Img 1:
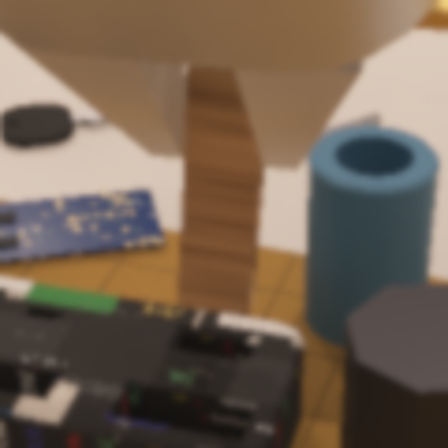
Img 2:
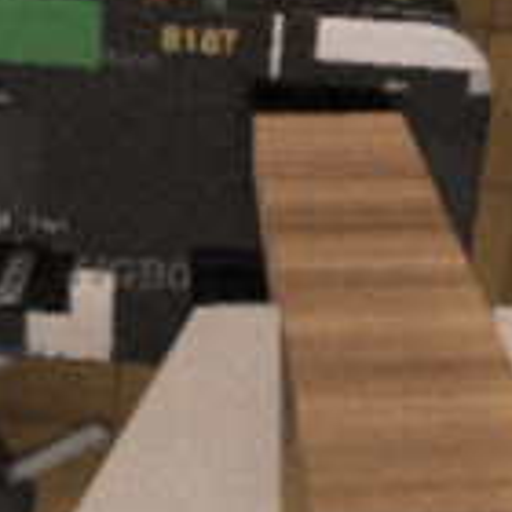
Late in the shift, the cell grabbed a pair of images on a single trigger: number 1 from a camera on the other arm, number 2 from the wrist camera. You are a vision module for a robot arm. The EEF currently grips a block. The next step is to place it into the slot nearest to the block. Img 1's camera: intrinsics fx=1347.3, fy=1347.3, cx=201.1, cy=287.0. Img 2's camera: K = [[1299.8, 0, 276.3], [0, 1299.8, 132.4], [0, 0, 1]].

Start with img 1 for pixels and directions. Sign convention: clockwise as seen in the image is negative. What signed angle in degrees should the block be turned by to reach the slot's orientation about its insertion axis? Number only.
-4
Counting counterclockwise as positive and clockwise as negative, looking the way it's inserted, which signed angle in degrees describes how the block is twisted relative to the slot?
4°
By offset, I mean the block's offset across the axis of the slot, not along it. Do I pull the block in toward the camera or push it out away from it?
Pull it in toward the camera, 1 mm.
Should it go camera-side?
Yes.
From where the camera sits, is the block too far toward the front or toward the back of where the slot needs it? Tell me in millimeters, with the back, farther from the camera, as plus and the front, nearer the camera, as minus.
+1 mm
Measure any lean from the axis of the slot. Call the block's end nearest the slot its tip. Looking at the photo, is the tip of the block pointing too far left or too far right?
It's pointing too far left.
